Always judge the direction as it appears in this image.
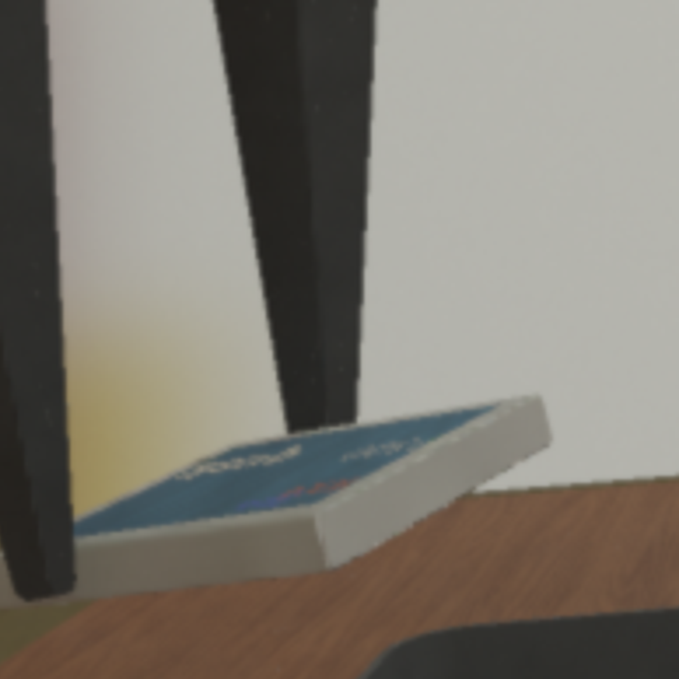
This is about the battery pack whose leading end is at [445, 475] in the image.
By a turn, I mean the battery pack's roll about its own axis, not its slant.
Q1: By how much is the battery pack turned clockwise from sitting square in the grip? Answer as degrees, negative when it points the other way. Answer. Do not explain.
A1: -11.7

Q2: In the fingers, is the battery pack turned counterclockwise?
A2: yes
